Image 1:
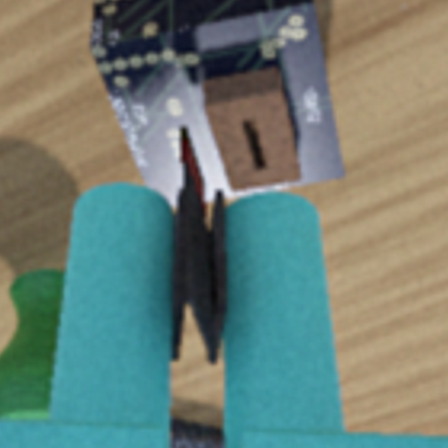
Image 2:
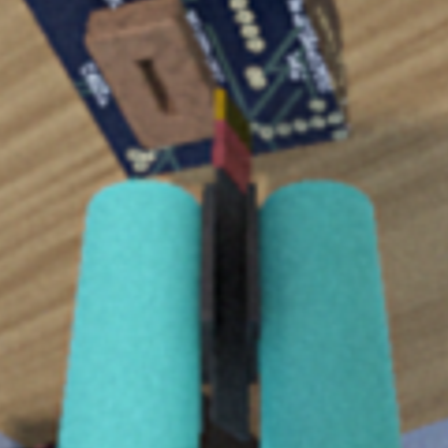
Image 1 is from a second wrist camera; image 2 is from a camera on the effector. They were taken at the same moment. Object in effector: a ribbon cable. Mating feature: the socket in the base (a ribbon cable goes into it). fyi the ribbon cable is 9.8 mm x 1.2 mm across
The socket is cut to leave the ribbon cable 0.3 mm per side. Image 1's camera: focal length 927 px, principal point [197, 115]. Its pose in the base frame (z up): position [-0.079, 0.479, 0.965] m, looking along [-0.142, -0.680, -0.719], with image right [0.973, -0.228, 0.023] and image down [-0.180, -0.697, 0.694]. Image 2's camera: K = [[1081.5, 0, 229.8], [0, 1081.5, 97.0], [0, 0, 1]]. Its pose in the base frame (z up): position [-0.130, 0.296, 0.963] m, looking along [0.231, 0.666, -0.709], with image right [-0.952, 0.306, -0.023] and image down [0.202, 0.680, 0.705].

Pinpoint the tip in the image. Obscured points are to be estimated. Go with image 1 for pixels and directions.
[192, 153]
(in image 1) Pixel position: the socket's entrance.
[254, 145]
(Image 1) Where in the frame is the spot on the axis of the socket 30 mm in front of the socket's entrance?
[270, 318]
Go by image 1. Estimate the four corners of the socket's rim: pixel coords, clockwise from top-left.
[241, 122], [253, 120], [266, 167], [255, 169]
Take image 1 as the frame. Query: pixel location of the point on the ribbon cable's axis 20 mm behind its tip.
[197, 235]
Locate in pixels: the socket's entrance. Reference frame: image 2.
[158, 90]
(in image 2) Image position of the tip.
[234, 109]
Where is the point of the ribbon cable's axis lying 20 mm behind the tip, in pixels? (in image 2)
[232, 265]
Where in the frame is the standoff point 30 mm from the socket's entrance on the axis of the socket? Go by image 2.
[137, 295]
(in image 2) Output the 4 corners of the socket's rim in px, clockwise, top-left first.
[136, 62], [150, 58], [179, 117], [166, 120]
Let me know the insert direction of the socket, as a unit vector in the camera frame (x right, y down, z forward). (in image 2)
[0.02, -0.70, 0.71]
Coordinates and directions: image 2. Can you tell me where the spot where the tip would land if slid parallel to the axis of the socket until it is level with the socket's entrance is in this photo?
[234, 94]
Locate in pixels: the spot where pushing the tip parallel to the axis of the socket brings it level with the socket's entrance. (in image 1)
[192, 141]
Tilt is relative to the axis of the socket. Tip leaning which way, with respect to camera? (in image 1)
Away from the camera.
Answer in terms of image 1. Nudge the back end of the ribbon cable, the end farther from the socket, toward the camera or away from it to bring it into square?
Away from it
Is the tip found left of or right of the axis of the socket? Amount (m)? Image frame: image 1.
left, 0.0092 m
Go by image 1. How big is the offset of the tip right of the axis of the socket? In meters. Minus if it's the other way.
-0.0092
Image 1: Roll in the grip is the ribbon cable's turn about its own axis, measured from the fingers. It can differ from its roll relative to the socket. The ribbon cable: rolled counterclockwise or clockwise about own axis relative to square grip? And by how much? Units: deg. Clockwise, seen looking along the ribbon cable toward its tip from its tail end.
counterclockwise, 21°
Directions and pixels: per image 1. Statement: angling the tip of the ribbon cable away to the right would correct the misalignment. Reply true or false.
true
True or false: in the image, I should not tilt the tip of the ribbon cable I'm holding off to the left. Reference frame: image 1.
True
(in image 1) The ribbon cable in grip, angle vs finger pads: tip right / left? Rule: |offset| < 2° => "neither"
neither
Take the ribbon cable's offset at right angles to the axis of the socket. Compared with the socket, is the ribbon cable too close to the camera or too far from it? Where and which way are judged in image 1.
Too close
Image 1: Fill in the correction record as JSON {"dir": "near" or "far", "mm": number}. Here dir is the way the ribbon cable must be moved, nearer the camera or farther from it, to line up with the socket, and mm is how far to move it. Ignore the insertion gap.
{"dir": "far", "mm": 1.7}
